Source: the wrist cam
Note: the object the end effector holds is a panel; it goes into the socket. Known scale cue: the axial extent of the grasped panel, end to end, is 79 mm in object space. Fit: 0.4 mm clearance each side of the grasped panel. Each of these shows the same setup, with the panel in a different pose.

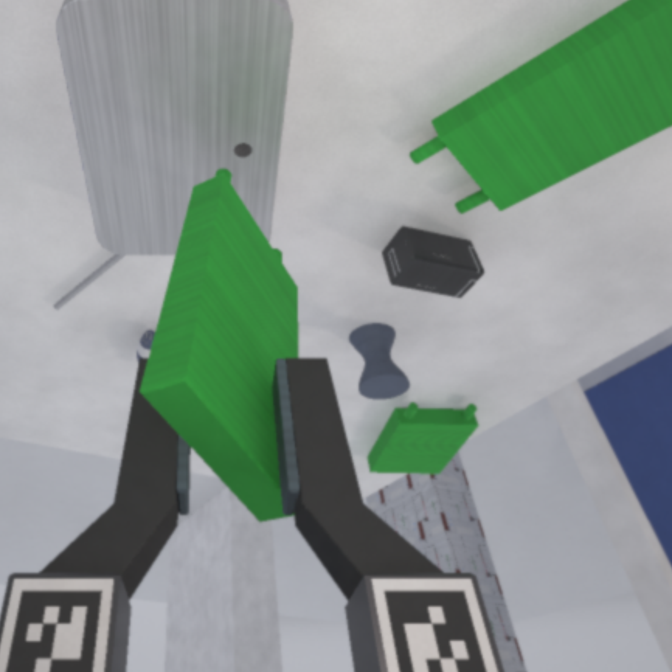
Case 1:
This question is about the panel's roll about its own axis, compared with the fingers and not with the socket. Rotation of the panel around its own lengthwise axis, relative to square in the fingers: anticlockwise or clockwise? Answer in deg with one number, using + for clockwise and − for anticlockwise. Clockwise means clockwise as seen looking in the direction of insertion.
-31

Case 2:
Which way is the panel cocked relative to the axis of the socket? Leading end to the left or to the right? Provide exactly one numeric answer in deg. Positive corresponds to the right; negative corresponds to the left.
+6

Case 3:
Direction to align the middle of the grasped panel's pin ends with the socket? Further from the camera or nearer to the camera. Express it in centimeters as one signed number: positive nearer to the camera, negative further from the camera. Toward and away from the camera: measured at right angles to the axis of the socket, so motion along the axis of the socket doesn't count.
+0.1

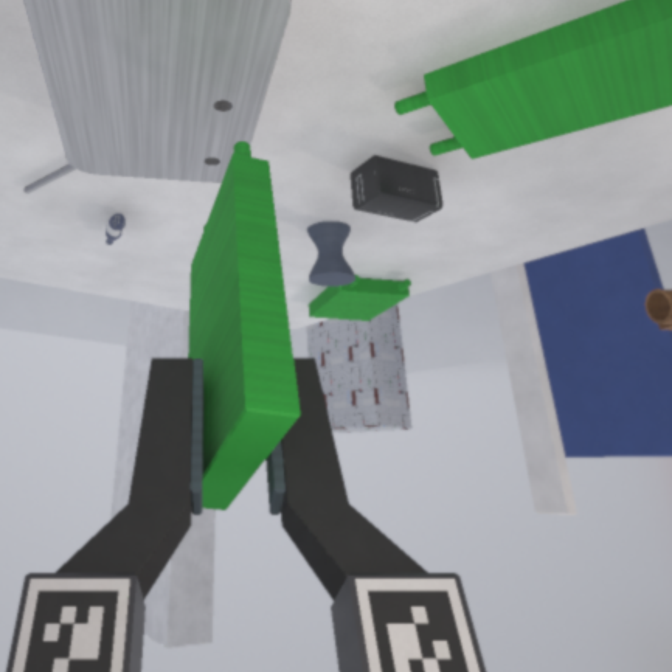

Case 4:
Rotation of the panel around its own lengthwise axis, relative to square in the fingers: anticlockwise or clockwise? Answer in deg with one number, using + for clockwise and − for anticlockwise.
+15

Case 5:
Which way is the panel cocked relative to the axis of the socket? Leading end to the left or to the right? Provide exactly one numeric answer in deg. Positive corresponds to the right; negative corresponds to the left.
-2

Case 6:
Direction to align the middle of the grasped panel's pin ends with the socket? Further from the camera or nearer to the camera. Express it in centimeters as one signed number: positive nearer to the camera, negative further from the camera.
0.0

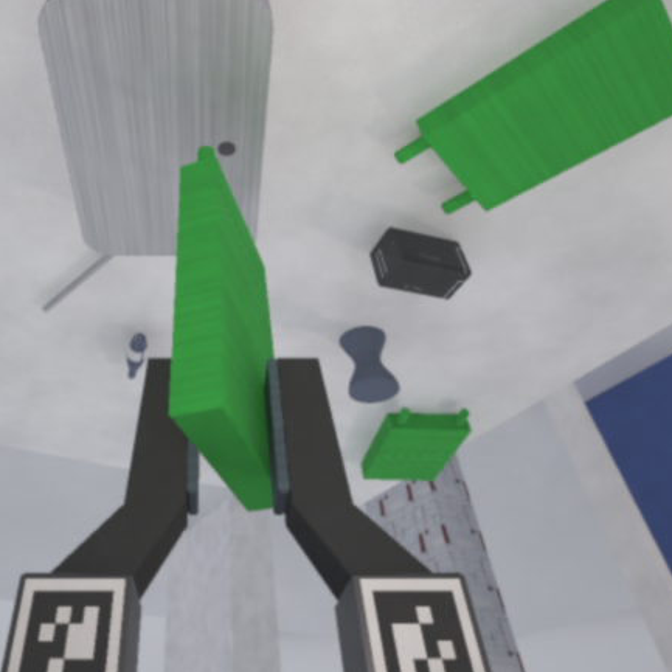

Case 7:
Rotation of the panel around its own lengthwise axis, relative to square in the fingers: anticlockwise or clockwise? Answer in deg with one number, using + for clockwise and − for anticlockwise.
-20

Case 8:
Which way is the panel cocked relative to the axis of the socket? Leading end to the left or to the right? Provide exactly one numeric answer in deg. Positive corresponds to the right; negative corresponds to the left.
0

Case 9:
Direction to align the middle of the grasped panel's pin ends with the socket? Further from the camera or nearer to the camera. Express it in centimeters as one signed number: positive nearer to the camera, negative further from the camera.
-0.8

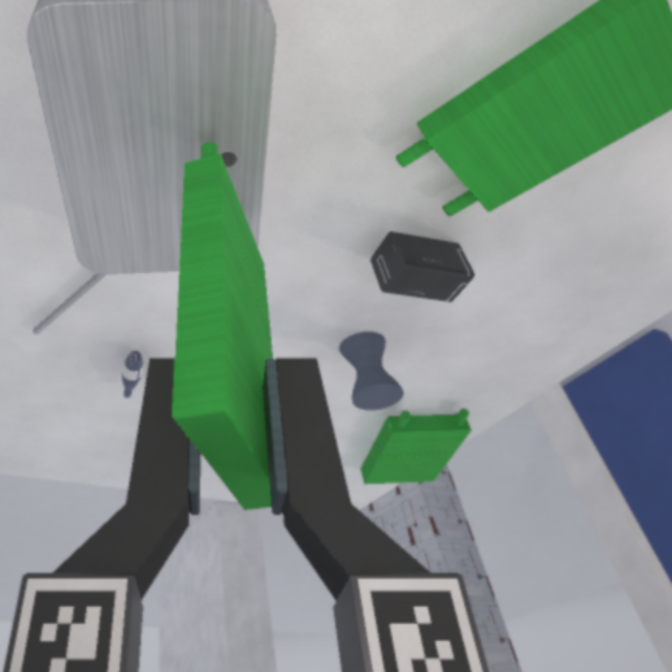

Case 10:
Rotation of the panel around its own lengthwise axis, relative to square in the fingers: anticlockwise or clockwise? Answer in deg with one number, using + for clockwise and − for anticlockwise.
-18

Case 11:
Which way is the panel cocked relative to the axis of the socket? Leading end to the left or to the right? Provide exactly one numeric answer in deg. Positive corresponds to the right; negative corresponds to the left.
+3

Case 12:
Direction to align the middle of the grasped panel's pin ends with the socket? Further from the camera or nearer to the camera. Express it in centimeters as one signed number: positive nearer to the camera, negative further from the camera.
-0.7

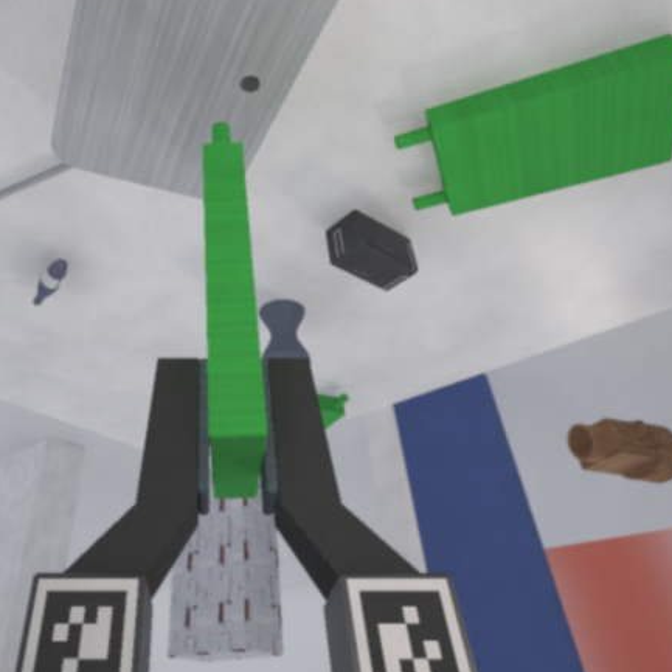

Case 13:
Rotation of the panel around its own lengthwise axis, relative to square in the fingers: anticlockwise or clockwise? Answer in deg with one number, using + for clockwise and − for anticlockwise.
-1

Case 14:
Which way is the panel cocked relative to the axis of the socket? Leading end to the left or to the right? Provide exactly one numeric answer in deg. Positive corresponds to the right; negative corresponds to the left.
-3

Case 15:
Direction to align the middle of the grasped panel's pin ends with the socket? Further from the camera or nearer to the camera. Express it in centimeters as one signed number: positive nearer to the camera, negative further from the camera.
+0.5

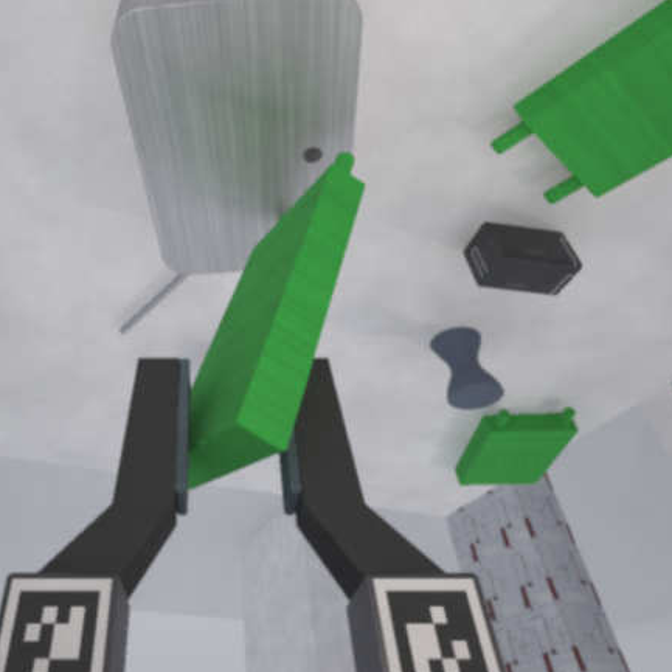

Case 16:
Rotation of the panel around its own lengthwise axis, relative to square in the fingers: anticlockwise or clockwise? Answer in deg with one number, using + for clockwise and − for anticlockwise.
+24

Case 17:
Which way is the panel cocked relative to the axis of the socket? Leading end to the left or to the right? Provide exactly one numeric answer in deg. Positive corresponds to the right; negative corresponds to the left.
+22

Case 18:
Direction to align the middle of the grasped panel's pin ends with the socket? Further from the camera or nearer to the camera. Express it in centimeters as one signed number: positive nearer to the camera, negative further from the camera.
-0.6

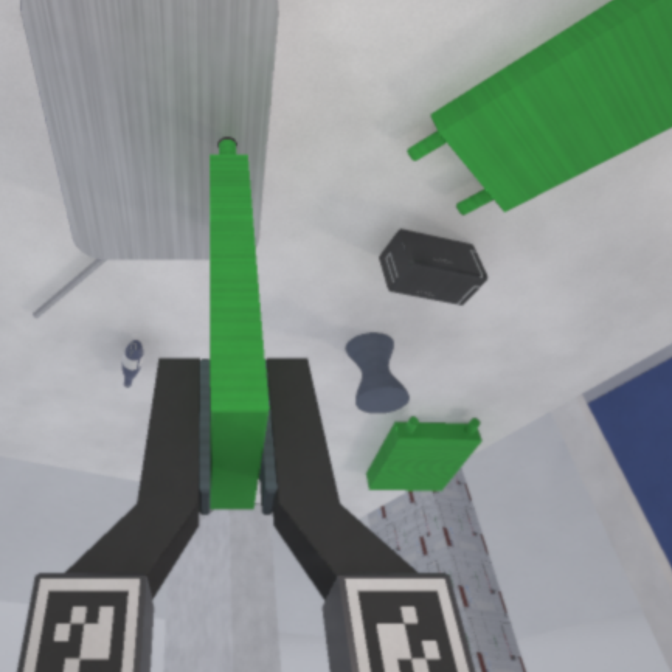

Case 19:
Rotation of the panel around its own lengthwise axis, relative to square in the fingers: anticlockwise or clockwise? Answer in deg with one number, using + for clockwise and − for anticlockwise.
0

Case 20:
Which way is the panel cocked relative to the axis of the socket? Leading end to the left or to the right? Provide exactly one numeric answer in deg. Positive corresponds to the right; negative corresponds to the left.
0

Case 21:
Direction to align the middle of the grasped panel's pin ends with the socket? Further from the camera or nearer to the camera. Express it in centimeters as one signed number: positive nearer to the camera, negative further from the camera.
0.0

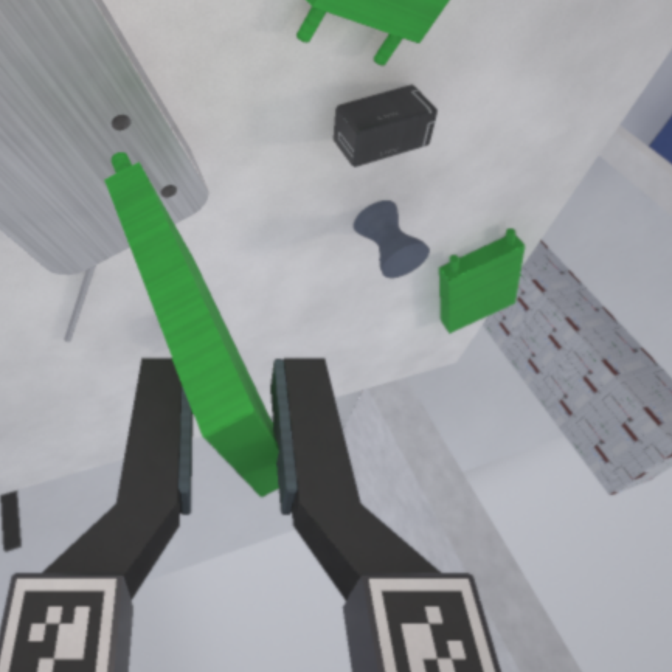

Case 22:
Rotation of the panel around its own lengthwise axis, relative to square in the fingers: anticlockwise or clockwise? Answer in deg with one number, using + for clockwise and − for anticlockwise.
-18

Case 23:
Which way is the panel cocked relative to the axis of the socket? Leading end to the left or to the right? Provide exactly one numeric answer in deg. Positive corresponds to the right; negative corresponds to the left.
-4

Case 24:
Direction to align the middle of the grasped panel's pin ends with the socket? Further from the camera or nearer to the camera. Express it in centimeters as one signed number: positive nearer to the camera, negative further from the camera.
+0.3
